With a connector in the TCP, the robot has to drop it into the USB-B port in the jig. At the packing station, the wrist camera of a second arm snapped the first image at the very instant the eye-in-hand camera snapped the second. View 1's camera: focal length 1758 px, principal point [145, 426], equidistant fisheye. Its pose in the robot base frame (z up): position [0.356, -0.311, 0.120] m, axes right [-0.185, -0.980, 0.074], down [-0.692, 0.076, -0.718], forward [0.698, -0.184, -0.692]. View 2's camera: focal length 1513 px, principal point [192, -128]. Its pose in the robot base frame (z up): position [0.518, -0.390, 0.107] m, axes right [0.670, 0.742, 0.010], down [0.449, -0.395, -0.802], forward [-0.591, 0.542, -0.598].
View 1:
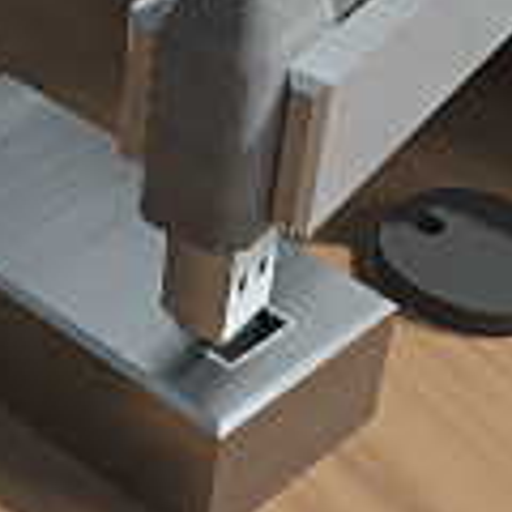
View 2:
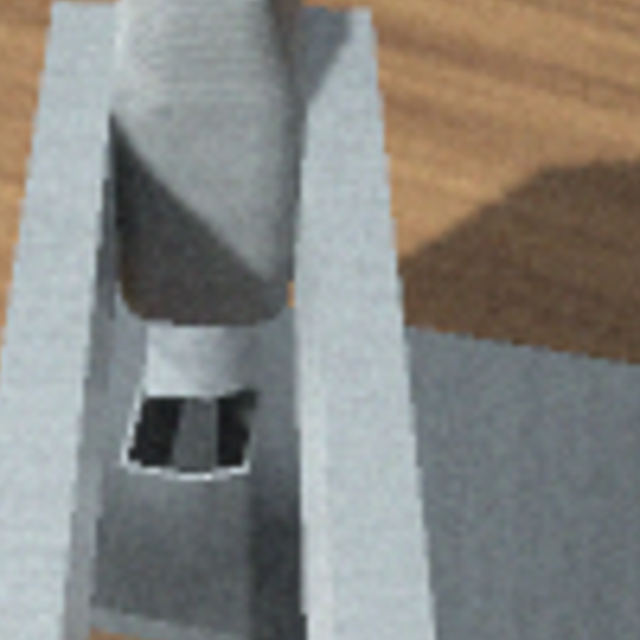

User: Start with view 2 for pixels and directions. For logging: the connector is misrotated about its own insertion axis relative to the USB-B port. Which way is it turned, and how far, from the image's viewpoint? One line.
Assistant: counterclockwise 10 degrees

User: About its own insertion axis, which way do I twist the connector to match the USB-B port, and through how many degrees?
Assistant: Clockwise, through 10 degrees.

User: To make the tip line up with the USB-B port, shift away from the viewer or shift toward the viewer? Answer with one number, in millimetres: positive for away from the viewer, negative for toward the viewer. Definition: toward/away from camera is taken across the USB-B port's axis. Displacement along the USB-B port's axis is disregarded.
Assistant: -3.0

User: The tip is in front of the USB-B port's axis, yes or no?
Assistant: no
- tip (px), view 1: [210, 308]
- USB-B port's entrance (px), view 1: [227, 323]
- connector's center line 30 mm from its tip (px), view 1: [247, 21]
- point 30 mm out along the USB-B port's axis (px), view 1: [266, 45]
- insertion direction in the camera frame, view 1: [-0.07, 0.72, 0.69]
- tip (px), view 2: [203, 349]
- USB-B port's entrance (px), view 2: [195, 418]
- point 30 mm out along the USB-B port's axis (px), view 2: [201, 106]
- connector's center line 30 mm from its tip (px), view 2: [211, 24]
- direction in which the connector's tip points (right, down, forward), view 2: [-0.01, 0.80, 0.60]
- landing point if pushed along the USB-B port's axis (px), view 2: [203, 380]
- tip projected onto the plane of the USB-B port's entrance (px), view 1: [206, 338]
